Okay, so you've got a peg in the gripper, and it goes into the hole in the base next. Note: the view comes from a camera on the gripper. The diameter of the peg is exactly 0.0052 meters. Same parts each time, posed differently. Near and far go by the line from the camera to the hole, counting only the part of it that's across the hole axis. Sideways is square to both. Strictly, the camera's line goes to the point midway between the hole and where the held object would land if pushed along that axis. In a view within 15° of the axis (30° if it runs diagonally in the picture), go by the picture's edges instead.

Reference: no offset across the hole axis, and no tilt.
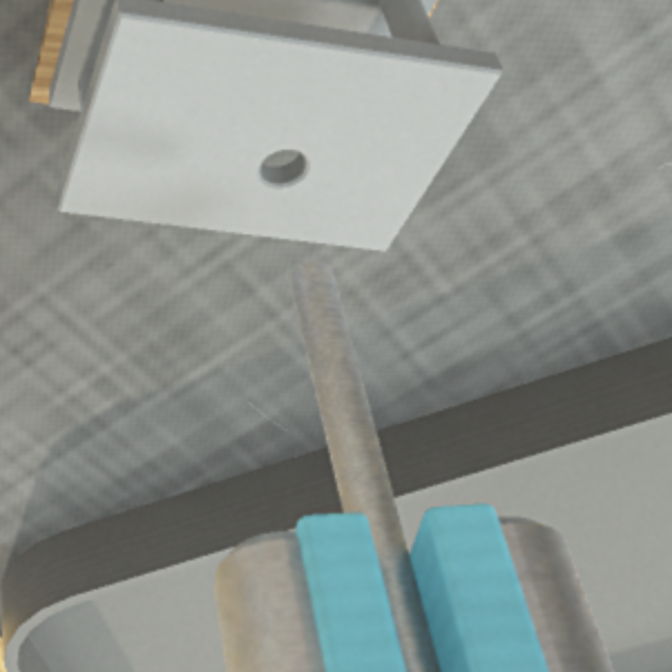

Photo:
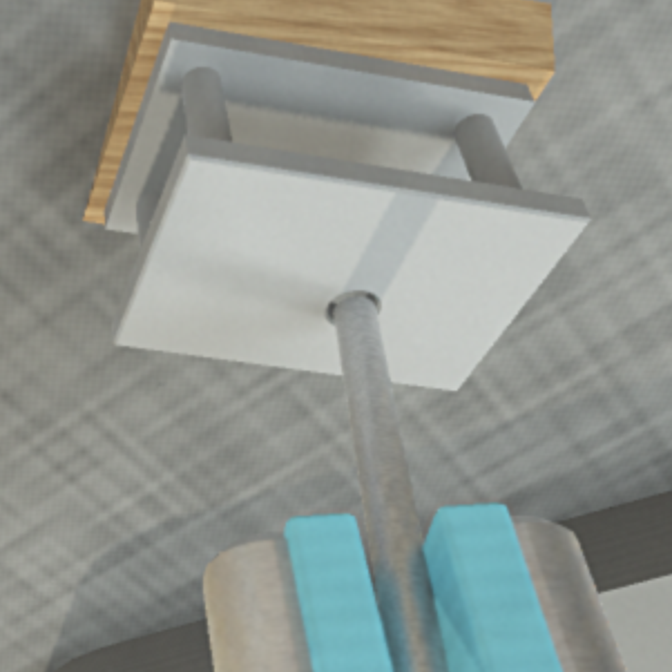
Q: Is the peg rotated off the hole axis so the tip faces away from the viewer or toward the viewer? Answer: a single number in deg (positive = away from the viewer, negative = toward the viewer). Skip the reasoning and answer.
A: 9
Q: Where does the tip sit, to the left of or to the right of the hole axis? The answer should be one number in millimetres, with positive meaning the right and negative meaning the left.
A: 0.1
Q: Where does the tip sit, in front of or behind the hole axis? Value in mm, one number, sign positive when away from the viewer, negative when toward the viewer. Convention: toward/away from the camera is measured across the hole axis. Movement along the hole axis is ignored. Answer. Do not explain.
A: 0.0
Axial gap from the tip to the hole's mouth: 0.6 mm

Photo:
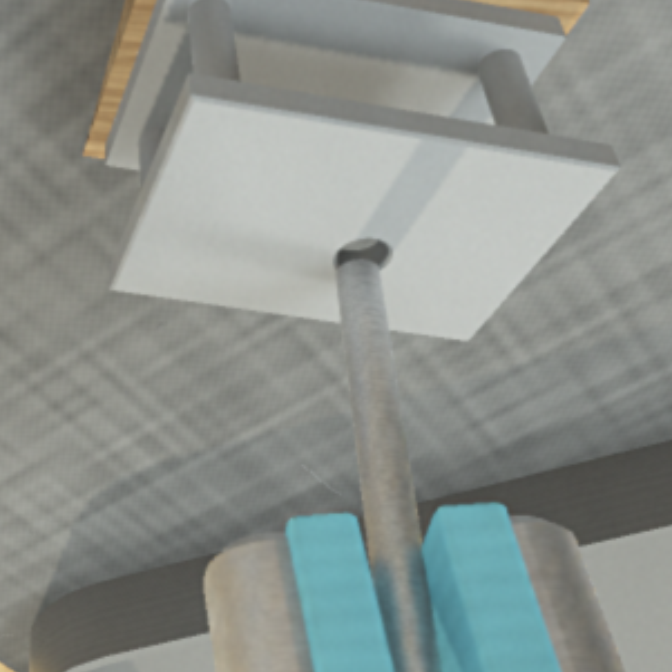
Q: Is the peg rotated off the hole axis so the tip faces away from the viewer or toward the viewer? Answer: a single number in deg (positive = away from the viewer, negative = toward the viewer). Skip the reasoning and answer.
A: 3
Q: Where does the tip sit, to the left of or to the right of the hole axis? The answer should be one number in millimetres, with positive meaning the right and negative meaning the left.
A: -1.0
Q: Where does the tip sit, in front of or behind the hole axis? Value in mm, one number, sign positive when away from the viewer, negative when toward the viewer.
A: 2.4
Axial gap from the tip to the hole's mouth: 0.3 mm

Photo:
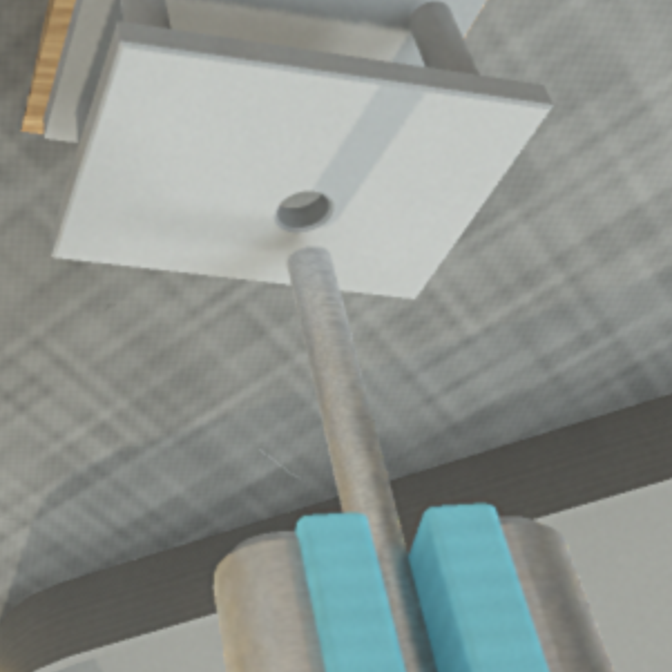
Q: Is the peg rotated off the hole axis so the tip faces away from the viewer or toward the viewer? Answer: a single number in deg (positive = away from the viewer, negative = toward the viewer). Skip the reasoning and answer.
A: -4
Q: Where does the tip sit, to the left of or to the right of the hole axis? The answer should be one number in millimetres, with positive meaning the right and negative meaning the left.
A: -0.8
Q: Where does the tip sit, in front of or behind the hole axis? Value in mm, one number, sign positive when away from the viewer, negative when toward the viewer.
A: 4.5
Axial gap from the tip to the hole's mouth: 3.4 mm

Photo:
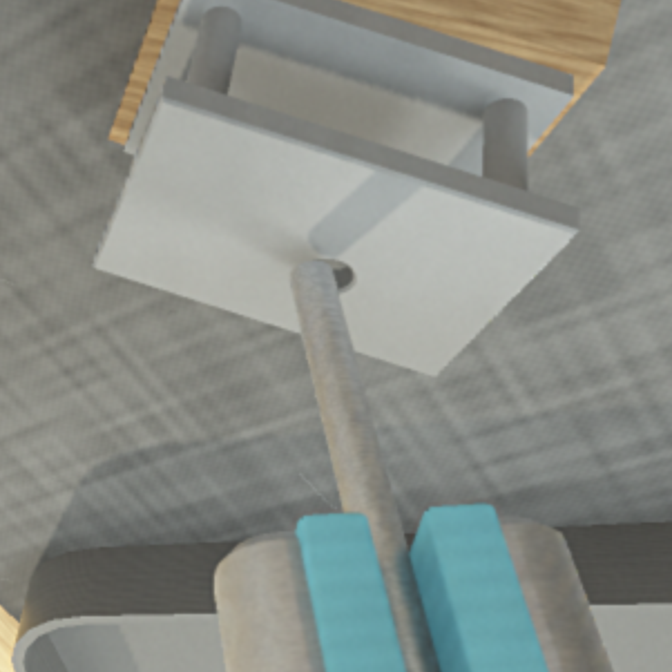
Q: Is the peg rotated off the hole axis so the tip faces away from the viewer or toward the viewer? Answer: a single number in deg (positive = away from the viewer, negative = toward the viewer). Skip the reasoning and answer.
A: 2
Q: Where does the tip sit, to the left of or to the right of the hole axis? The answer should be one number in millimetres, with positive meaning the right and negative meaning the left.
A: -2.0
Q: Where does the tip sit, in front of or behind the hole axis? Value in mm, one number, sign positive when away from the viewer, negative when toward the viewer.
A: -3.1
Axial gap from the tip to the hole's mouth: 2.6 mm

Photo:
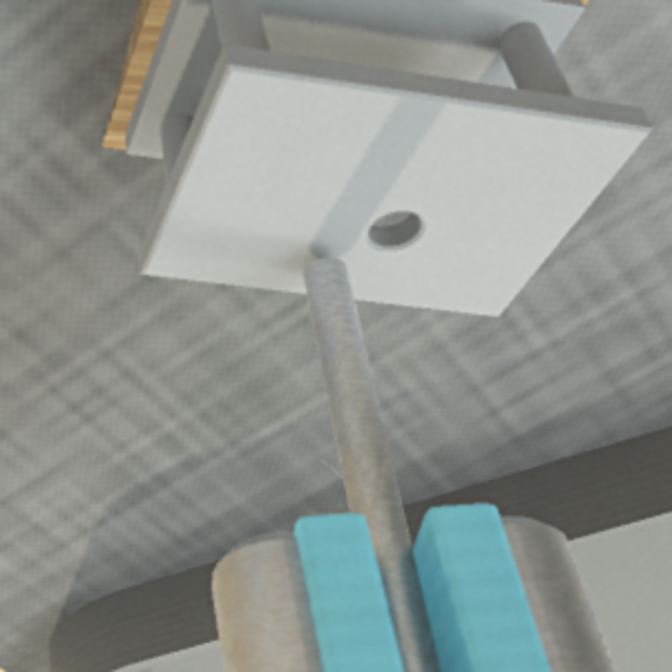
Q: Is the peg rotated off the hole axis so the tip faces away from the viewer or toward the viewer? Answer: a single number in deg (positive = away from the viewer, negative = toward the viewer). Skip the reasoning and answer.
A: 0
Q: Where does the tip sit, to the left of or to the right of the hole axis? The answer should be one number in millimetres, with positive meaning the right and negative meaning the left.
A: -8.9
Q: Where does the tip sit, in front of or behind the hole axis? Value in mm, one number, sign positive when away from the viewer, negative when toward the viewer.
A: 1.3
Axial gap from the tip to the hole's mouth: 2.0 mm

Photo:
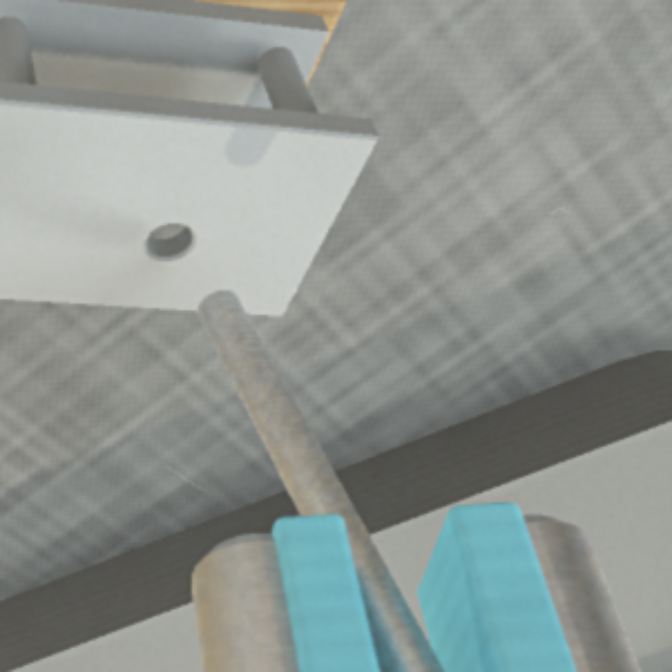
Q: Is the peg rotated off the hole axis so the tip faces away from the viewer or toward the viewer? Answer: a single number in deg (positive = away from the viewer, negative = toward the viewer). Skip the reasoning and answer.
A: 1
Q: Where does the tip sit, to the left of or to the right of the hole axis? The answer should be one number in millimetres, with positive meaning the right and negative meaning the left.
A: 3.6
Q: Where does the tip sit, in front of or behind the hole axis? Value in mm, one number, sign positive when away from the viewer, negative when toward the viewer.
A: 1.4
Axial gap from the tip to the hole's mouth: 11.1 mm
